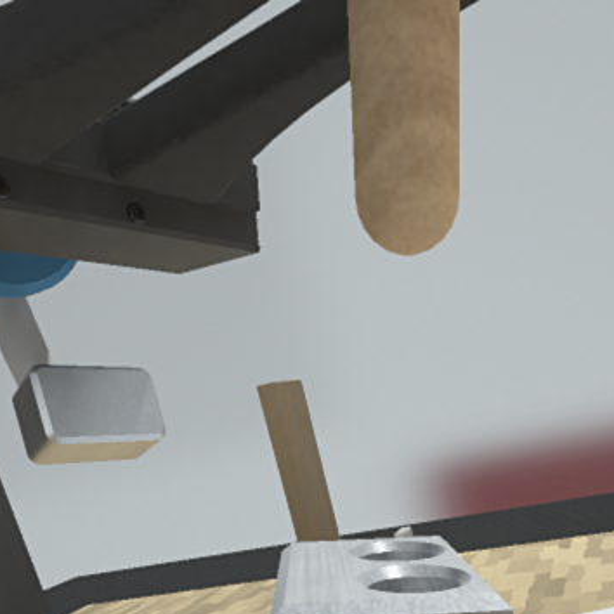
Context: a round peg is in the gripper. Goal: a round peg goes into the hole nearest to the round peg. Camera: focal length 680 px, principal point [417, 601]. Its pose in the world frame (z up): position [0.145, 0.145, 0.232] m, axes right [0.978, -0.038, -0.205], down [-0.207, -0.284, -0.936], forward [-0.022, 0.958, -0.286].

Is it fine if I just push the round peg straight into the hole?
Yes. It's lined up and straight, so push it straight in.

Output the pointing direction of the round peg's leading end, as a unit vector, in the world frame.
[-0.19, -0.01, -0.98]

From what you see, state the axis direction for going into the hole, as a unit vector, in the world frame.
[-0.19, -0.01, -0.98]
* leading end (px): [408, 253]
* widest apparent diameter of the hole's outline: 95 px
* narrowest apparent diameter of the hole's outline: 23 px
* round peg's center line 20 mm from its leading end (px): [405, 103]
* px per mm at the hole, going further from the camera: 1.4
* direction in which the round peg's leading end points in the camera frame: [0.02, 0.96, 0.28]
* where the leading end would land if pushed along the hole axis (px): [414, 577]
